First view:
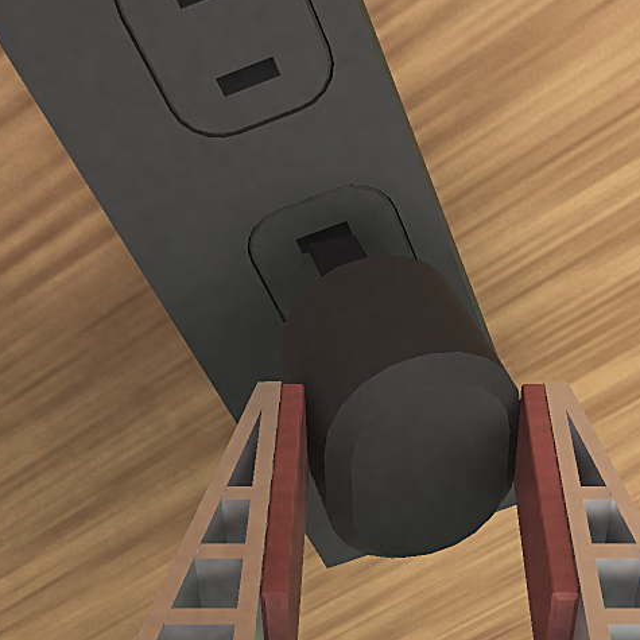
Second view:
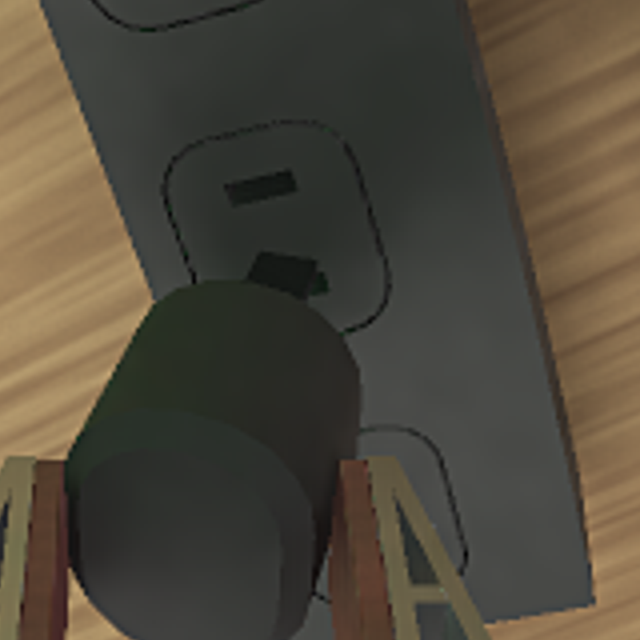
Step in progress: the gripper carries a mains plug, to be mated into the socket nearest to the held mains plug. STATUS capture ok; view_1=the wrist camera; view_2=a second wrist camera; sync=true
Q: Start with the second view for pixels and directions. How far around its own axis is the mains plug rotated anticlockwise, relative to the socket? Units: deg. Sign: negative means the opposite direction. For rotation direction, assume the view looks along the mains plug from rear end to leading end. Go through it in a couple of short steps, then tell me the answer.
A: Across its leading end, its midline runs from (258, 305) to (316, 315)
Matched to the socket, that would run from (259, 313) to (315, 306)
So it's rolled about 19° clockwise
=> -19
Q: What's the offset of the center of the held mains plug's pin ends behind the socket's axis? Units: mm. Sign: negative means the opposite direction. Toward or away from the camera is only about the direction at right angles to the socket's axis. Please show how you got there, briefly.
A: The second view: leading end at (287, 310), socket at (278, 239)
The first view: leading end at (333, 282), socket at (340, 270)
Let g be the gap along the axis, d the offset away from the second view's camera, and s the offset to the right in the second view
s ≈ 2.2 mm
In the second view it looks 7.2 mm out along the axis: 0.47 g + 0.88 d - 0.01 s = 7.2
In the first view it looks 1.4 mm out along the axis: 0.62 g - 0.77 d - 0.18 s = 1.4
Solving: g = 7.9 mm, d = 4.0 mm
=> 4.0
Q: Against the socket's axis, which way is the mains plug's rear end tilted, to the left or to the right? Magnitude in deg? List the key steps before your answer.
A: Leading end at (287, 310)
30 mm back along its center line: (208, 492)
If it were straight, that would be at (261, 479)
The difference has a component of 50.3 px to the left
At about 11.13 px/mm, that's 50.3 / 11.13 = 4.5 mm
Its rear end leans asin(4.5 / 30) = 9° that way, so its leading end points to the right
=> Left, 9°
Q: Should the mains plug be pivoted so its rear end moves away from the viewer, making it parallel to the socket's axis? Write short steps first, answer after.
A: If it were straight, the mains plug would be seen about 31° from end-on
It's seen about 37° from end-on
Its rear end leans 37 - 31 = 6° away from the viewer, so its leading end points toward the viewer
=> No
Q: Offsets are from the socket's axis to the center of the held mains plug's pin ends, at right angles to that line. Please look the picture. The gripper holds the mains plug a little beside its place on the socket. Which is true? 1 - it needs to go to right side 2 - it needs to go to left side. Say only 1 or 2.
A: 2
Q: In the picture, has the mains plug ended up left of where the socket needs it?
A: No
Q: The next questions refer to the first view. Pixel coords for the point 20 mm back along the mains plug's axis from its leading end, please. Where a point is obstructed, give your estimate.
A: (377, 370)
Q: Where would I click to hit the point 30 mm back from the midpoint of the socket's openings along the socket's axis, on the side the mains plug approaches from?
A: (369, 418)
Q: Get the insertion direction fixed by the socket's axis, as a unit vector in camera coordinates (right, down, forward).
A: [-0.15, -0.65, 0.75]
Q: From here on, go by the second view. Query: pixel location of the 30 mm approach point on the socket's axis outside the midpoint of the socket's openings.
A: (251, 390)
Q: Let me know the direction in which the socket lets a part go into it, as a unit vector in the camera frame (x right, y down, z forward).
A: [0.15, -0.55, 0.82]
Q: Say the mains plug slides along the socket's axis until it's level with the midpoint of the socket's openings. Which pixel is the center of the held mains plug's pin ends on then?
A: (292, 274)
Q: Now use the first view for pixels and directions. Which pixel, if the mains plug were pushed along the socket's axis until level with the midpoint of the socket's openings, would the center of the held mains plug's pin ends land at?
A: (326, 248)
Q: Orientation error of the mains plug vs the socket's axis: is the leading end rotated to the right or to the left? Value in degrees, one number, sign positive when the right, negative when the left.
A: -10
